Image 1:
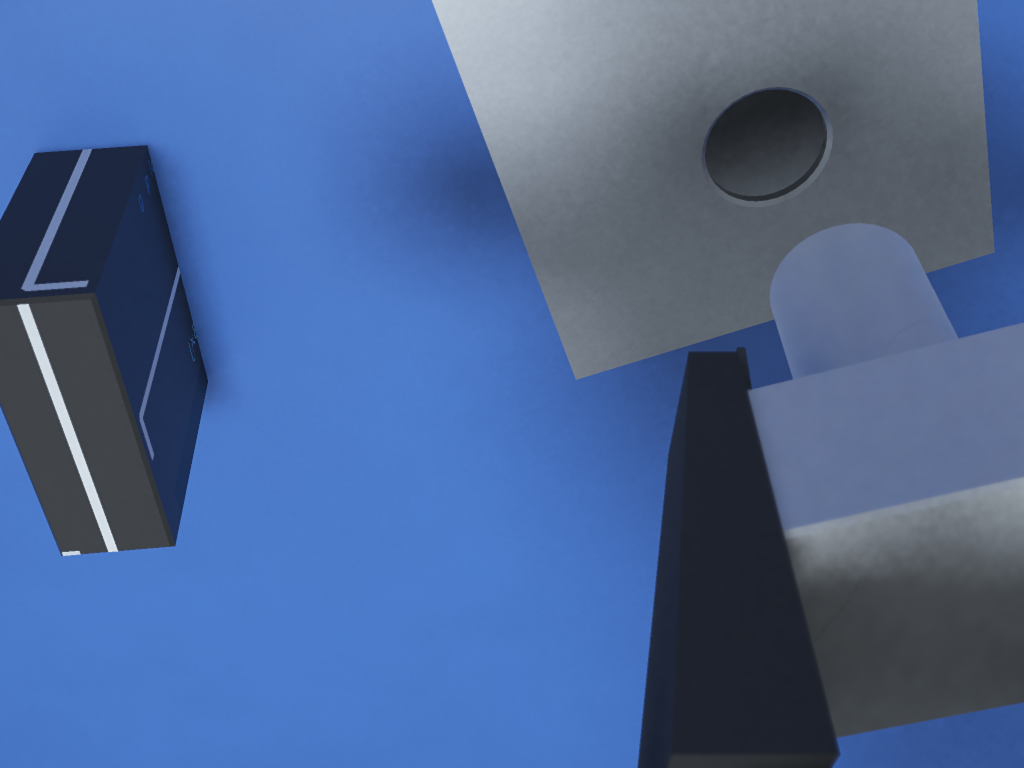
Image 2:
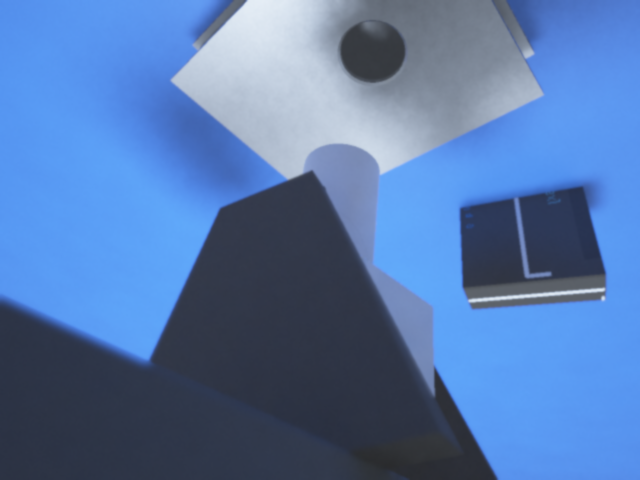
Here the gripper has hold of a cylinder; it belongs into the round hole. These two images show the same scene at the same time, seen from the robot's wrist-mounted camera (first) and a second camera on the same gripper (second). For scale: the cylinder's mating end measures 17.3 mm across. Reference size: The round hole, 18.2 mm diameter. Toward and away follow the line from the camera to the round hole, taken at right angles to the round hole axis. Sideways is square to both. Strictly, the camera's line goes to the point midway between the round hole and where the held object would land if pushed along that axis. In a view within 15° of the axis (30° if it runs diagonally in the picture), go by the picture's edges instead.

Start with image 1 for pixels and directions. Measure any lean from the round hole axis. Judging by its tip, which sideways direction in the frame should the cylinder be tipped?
Left

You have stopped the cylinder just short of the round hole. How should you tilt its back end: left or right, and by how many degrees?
Right, 4°

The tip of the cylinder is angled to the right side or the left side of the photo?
It is angled to the right side.

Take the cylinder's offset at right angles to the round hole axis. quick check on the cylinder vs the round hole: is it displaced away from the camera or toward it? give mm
toward the camera, 5 mm

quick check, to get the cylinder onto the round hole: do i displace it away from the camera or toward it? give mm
away from the camera, 5 mm
